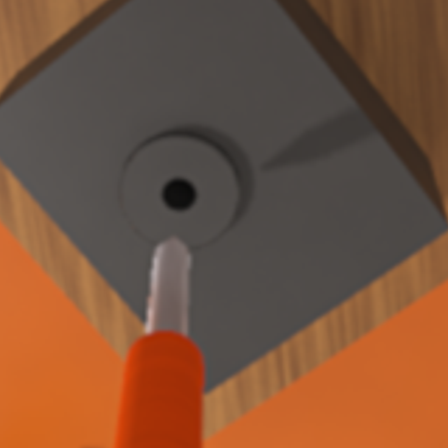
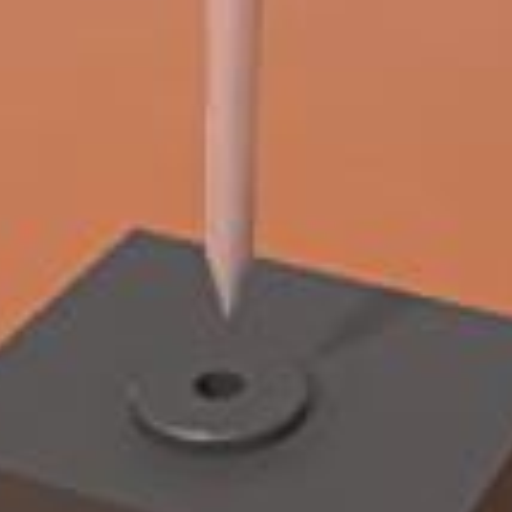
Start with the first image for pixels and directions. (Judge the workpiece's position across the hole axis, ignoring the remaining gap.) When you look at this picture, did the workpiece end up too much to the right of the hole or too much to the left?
right

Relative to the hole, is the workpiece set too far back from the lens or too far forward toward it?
Too far back from the lens, 2.9 mm.

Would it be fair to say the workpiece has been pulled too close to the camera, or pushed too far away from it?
pushed

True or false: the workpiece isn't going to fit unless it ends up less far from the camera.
True

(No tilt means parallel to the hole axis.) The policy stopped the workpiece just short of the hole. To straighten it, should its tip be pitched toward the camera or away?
Its tip should be pitched toward the camera.

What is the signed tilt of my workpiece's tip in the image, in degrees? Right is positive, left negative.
-3°

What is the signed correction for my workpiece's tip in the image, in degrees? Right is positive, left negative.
3°
